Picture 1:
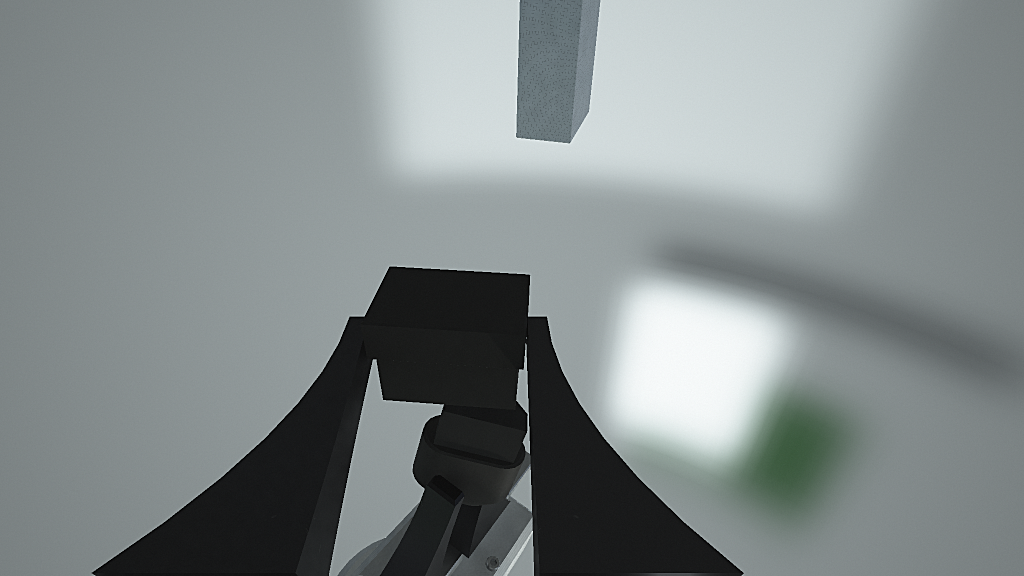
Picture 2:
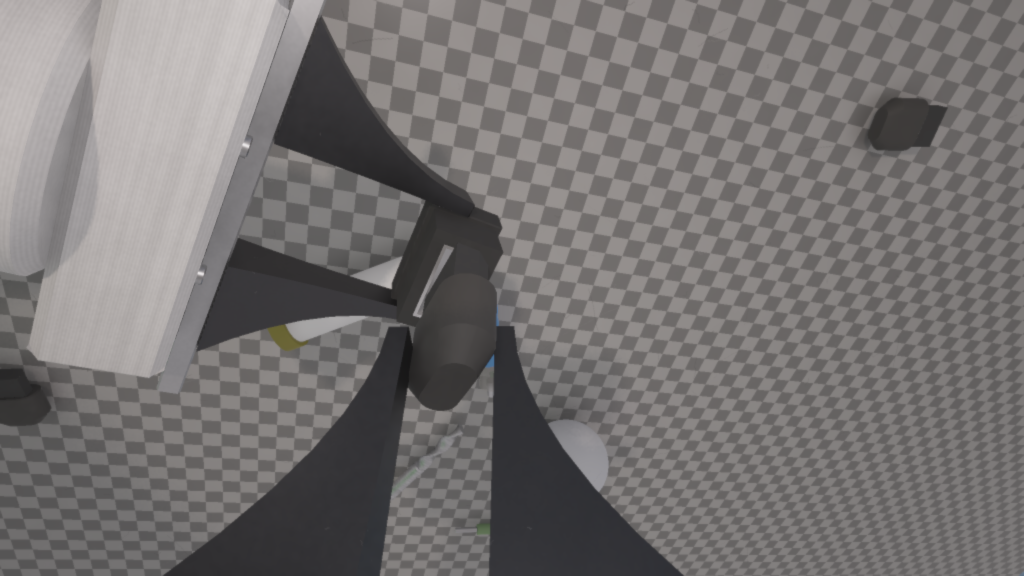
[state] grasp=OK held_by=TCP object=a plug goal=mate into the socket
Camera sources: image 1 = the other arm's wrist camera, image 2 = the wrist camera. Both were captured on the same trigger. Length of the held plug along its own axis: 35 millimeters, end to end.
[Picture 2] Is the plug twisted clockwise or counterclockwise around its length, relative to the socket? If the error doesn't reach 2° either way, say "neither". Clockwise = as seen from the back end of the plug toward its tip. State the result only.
neither

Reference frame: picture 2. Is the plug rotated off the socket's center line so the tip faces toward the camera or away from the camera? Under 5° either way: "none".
Toward

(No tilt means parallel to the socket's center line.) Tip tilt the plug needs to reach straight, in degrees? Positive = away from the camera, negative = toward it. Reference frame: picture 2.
+11°

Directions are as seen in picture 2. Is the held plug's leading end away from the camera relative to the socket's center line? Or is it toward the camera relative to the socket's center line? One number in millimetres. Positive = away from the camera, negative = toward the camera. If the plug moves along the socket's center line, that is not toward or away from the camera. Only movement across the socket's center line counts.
-7.7

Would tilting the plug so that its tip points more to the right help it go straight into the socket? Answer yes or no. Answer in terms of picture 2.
no

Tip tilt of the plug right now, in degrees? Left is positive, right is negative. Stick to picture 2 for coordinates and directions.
-10°

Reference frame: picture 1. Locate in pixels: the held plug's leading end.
[487, 406]

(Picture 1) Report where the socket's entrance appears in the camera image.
[455, 375]

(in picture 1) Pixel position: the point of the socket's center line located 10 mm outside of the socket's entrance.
[457, 403]

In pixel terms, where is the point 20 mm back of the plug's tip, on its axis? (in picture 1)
[469, 456]

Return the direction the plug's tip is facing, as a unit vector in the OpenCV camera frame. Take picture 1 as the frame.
[0.27, -0.81, -0.52]

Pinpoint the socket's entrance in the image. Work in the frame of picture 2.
[448, 287]

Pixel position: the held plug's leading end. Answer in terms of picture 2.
[458, 278]

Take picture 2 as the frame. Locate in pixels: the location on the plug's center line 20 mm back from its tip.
[452, 336]

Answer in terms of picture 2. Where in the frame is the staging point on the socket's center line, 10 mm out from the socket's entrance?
[451, 307]

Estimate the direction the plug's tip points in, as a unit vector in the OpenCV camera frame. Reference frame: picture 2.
[0.00, -0.68, 0.73]

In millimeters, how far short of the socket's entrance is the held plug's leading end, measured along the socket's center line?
8.7 mm

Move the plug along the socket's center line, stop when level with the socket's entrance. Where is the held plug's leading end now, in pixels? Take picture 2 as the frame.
[455, 262]

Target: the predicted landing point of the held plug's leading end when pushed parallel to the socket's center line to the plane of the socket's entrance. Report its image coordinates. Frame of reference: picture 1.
[487, 381]
